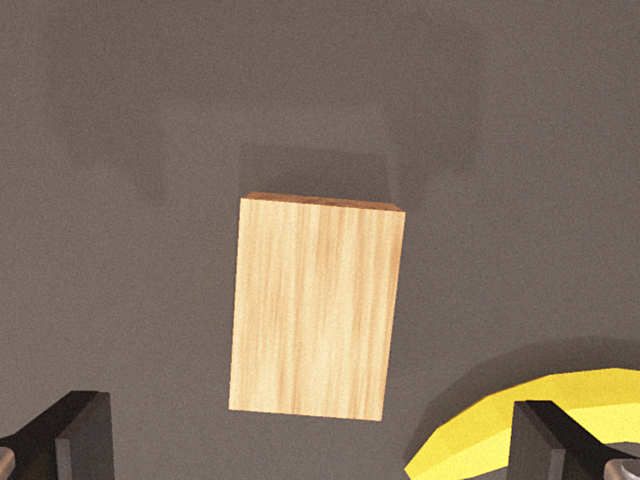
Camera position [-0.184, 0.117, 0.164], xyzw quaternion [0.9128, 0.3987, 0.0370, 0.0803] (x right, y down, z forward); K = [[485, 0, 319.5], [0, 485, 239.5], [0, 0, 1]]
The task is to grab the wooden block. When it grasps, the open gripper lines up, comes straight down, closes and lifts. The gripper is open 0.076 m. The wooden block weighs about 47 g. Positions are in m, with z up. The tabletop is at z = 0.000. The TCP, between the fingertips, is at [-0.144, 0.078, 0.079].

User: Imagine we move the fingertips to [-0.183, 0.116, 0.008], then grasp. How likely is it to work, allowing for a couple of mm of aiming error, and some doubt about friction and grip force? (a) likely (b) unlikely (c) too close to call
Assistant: b

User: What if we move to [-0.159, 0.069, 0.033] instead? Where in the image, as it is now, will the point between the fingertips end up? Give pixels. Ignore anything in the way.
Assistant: [254, 335]
